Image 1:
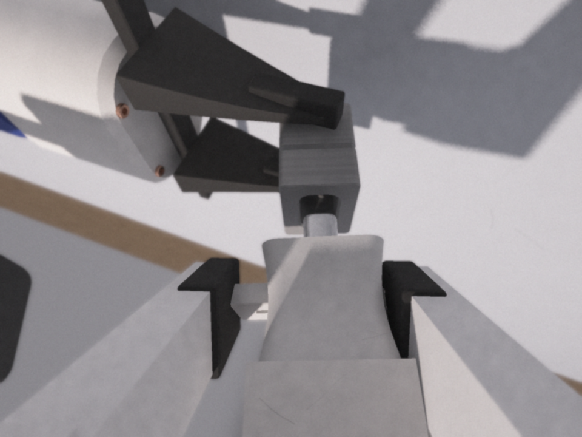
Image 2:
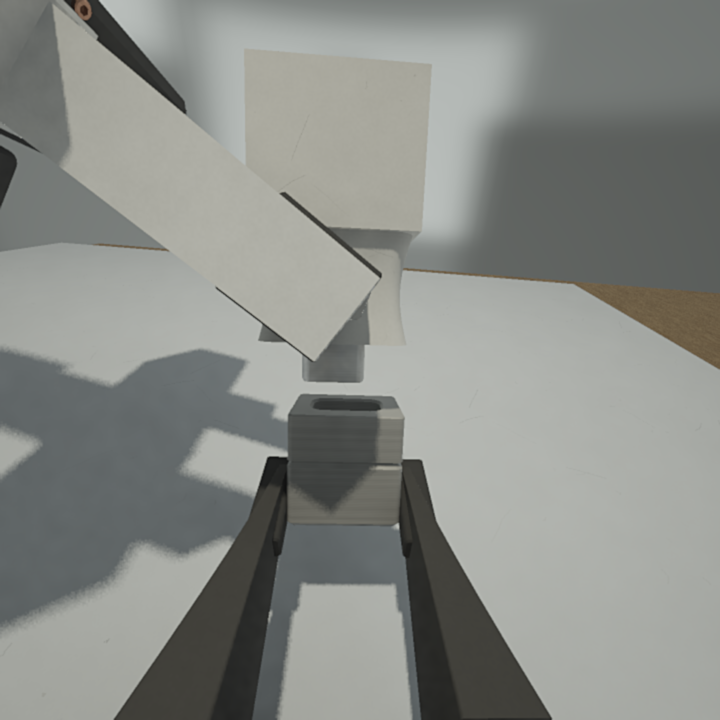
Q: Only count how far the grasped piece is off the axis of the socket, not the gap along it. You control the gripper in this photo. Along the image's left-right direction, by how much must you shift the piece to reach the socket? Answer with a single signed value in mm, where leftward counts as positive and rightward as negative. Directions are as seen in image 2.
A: -4.5 mm
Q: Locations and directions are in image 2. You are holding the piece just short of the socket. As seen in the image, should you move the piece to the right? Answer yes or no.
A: Yes
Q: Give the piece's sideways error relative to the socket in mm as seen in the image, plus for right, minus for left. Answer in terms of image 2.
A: -4.5 mm
